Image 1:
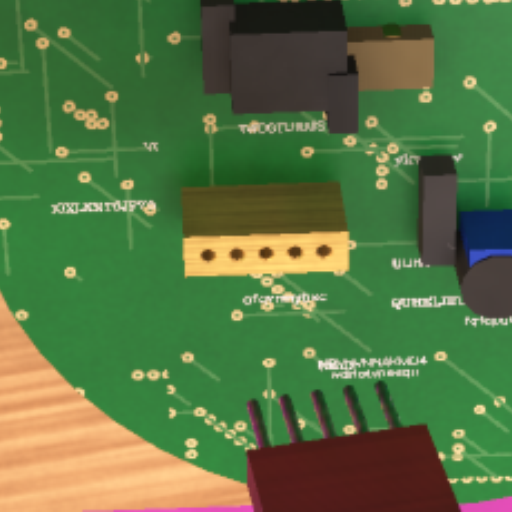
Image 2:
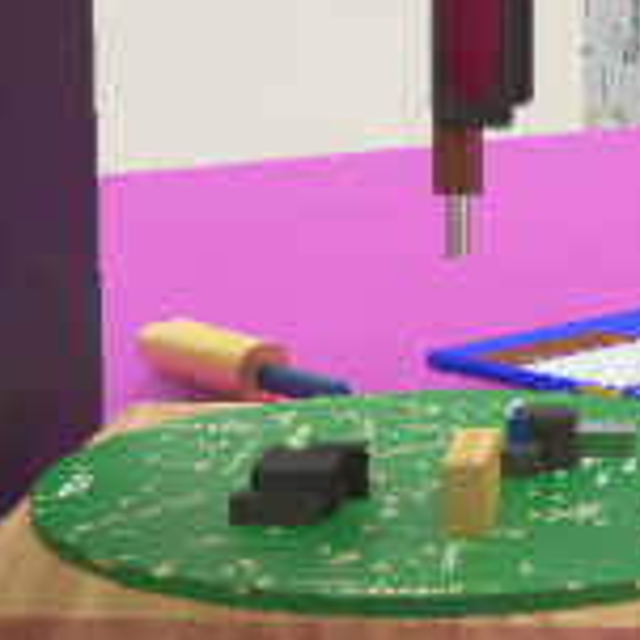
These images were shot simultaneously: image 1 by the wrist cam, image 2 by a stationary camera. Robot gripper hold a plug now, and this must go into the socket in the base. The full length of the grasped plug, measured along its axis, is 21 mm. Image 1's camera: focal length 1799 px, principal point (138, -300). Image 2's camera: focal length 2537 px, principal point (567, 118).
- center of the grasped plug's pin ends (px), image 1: (316, 394)
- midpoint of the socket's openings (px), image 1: (266, 254)
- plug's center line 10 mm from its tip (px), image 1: (349, 493)
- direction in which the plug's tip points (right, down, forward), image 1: [-0.15, -0.36, 0.92]
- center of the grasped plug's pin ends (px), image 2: (459, 256)
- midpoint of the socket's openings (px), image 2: (470, 445)
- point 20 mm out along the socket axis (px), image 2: (468, 242)
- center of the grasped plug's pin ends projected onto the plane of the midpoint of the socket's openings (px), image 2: (461, 438)
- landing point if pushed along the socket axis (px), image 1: (296, 241)
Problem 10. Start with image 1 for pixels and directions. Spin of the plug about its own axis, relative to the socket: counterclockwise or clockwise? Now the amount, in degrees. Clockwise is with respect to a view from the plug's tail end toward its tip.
0.0°
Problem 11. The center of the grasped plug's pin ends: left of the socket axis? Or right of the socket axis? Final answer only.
right
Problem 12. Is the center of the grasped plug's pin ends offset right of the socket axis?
yes
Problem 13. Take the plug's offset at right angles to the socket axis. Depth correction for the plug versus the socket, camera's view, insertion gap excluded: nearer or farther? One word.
farther
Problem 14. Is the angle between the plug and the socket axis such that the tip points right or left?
left
